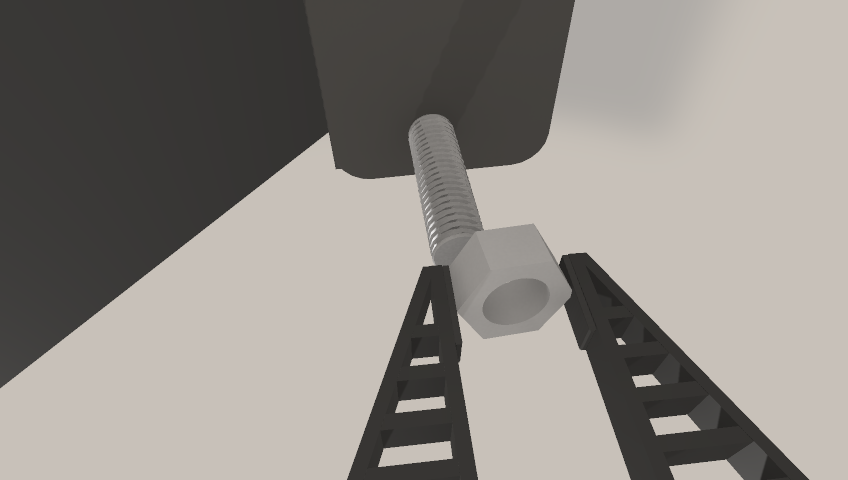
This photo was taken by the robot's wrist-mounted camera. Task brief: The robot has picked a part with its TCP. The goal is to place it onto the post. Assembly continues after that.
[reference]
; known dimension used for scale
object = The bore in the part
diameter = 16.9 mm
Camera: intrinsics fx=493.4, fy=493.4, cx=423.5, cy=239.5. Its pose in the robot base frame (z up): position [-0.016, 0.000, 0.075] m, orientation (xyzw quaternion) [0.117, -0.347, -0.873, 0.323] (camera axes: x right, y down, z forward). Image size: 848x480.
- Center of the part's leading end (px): (500, 263)
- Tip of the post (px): (460, 255)
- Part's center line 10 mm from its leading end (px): (511, 291)
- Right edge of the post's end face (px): (487, 248)
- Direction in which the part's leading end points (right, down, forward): [-0.18, -0.66, 0.73]
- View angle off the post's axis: 50.1 deg
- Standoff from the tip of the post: 3.7 mm
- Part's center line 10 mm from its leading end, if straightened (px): (509, 293)
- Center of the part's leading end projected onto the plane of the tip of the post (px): (496, 252)
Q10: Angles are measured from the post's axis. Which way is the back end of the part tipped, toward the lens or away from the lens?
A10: Toward the lens
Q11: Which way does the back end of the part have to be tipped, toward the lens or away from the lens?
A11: Away from the lens
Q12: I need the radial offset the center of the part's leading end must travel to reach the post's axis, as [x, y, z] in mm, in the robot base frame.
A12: [8.2, 5.2, -0.6]
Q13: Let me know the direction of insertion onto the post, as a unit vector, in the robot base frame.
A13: [-0.54, 0.84, 0.00]
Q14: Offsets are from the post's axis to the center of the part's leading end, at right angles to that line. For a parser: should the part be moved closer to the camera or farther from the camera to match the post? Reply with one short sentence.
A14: It should be moved closer to the camera.
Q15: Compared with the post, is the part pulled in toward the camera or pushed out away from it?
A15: Pushed out
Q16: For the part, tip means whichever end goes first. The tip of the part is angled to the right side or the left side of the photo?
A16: It is angled to the left side.
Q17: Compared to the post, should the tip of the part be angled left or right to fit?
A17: Right.
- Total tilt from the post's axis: 5.3 deg
